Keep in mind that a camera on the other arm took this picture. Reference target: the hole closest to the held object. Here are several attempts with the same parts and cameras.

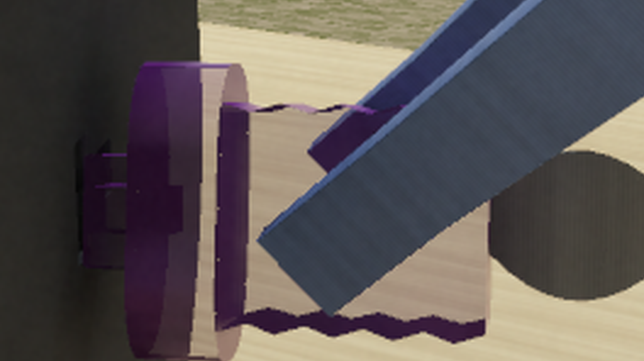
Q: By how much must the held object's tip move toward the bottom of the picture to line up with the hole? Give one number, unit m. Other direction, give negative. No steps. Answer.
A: -0.003

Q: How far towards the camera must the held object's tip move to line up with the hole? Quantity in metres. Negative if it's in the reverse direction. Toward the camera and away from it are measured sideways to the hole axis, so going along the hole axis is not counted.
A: -0.001

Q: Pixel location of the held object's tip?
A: (94, 208)

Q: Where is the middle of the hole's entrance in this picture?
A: (94, 184)

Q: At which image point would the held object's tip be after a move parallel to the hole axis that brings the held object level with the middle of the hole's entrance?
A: (89, 207)

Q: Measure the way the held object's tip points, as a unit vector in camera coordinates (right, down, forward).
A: [-0.95, -0.03, 0.30]

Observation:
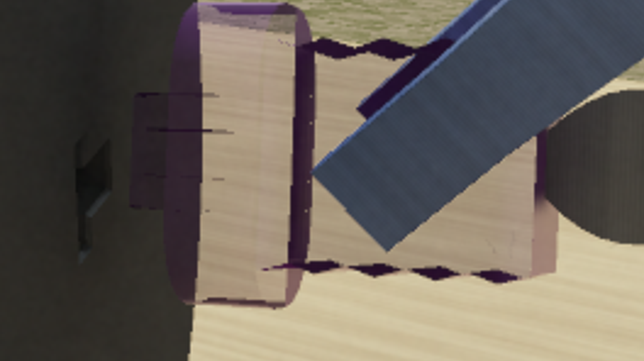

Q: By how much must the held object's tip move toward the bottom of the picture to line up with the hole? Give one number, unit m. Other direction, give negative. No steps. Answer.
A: 0.004

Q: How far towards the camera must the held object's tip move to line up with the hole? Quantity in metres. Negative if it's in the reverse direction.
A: -0.002

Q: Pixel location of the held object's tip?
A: (148, 152)

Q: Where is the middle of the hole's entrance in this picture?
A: (94, 184)

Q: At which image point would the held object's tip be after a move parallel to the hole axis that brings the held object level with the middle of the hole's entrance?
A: (92, 149)

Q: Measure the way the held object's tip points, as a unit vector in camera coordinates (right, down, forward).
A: [-0.91, -0.04, 0.42]

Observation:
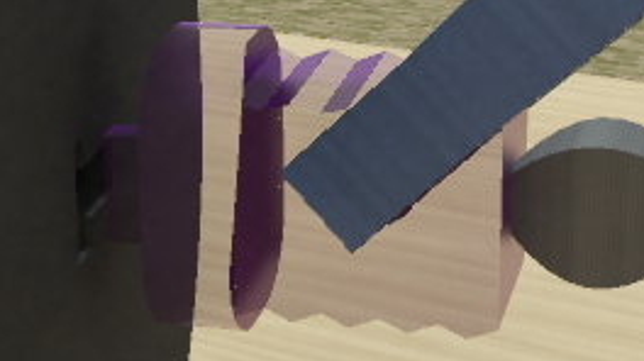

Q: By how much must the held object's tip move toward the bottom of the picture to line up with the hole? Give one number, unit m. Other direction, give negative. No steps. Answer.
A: 0.002

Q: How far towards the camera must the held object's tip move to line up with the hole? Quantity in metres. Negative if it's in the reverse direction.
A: 0.000

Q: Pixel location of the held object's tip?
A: (121, 169)

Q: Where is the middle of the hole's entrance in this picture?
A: (94, 184)

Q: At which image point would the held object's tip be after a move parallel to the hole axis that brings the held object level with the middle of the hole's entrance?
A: (96, 168)

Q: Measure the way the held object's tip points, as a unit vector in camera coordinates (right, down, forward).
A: [-0.91, -0.07, 0.40]

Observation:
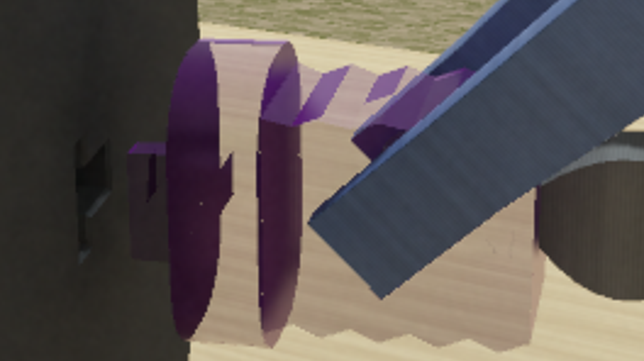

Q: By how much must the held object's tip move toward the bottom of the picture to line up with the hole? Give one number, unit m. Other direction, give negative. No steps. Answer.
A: 0.000

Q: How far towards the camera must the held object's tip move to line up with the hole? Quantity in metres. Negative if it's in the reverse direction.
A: 0.000

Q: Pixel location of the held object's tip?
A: (142, 186)

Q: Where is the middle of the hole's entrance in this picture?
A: (94, 184)

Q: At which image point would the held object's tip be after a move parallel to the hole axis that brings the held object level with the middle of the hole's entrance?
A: (94, 184)

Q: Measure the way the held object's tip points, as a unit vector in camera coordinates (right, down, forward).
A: [-0.93, -0.06, 0.36]

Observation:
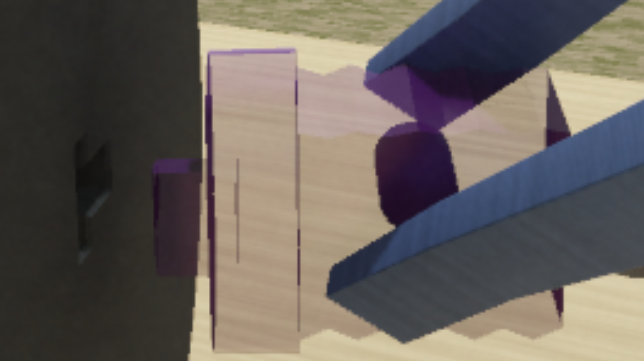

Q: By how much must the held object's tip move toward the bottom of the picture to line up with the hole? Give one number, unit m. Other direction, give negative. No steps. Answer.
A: -0.002

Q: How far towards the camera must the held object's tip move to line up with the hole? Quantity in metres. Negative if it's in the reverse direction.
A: 0.000

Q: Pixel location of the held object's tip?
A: (156, 202)

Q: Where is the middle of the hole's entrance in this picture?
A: (94, 184)

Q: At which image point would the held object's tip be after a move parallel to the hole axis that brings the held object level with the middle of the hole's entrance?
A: (94, 198)

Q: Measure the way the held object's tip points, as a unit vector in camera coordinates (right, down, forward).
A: [-0.98, 0.02, 0.18]

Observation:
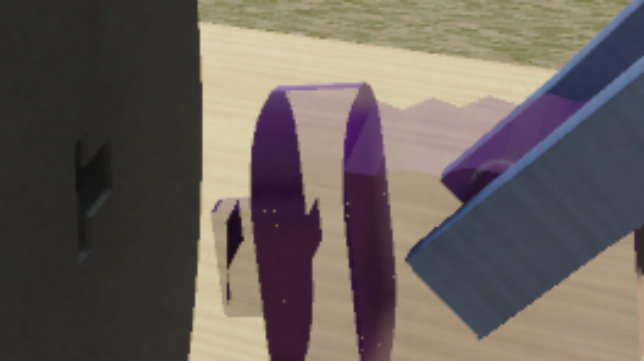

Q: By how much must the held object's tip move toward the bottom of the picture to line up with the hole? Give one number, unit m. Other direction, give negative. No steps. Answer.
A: -0.006

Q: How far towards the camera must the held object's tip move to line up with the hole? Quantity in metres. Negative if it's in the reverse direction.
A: 0.000

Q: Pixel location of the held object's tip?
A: (229, 240)

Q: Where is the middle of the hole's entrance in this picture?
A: (94, 184)

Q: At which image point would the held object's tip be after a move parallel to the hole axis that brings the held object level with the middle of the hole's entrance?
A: (92, 231)

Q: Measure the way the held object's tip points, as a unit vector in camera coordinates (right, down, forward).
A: [-0.92, 0.02, 0.39]

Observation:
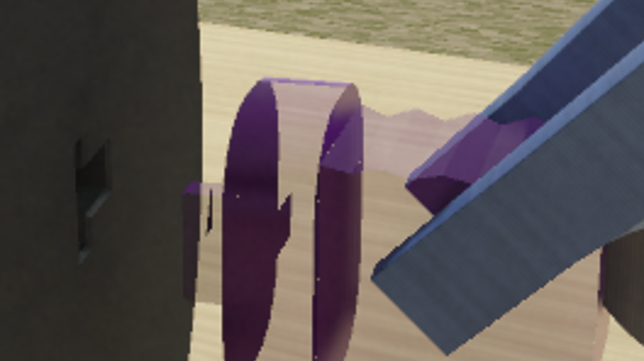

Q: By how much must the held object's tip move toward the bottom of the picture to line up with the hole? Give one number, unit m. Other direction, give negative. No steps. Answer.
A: -0.004

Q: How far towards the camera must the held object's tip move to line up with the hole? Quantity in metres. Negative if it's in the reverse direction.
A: -0.002

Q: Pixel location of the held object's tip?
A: (197, 226)

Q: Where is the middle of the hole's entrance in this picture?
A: (94, 184)

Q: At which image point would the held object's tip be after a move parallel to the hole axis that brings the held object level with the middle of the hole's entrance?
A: (87, 219)

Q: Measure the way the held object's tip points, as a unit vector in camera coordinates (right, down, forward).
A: [-0.92, -0.09, 0.39]

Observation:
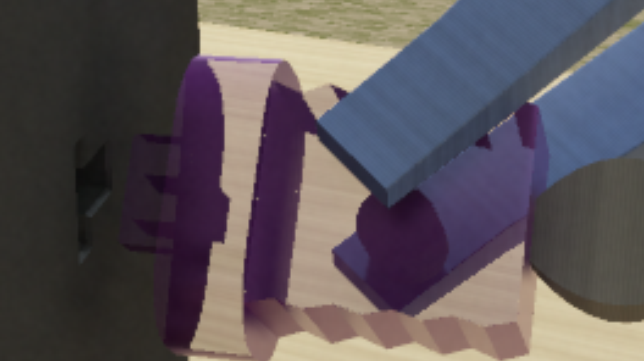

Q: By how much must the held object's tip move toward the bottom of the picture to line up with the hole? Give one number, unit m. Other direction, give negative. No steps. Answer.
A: -0.002

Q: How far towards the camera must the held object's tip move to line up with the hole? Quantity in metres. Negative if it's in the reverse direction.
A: 0.001

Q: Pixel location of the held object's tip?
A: (138, 201)

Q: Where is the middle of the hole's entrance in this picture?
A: (94, 184)

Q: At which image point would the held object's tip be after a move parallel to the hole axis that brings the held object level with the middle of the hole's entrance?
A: (95, 199)

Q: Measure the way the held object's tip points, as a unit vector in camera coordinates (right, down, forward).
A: [-0.93, -0.08, 0.37]
